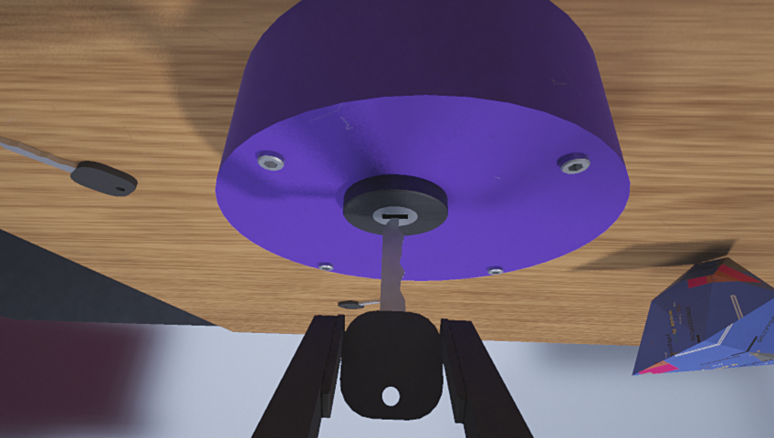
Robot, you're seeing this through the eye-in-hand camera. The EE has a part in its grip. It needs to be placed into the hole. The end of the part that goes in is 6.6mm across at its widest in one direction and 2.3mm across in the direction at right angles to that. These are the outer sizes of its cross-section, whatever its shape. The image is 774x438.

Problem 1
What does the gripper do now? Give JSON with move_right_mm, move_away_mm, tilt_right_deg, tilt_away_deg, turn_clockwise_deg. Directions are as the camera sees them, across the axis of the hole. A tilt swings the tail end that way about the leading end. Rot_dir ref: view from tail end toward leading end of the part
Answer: {"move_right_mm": 0.0, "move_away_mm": 0.0, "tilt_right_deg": 0, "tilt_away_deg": 0, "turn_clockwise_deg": -2}
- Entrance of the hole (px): (395, 216)
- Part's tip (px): (394, 219)
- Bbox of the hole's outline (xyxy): [381, 213, 408, 219]
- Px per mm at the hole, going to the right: 3.5
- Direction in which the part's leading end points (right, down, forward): [0.04, -0.90, 0.43]
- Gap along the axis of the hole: 1 mm
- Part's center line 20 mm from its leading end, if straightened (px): (393, 289)
